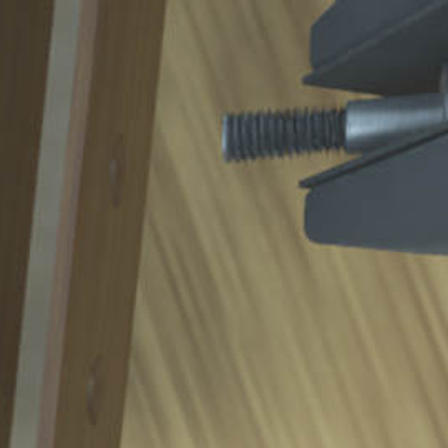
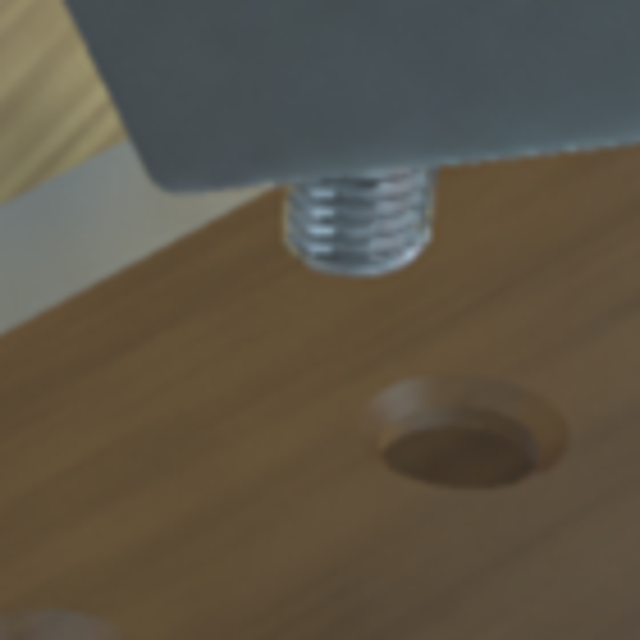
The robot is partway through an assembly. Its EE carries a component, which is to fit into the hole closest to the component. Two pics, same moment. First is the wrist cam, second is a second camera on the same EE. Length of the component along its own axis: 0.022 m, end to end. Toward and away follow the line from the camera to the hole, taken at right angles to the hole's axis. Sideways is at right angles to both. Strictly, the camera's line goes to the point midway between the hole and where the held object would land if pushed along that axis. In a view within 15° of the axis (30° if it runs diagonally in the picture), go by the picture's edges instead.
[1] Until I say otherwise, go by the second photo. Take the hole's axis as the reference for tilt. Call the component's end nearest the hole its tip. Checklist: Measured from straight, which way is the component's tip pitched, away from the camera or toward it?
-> The tip is pitched 5° away from the camera.
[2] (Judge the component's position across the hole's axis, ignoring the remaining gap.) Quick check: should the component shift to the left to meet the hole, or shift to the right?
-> It should shift to the right.
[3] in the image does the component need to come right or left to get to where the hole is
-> right
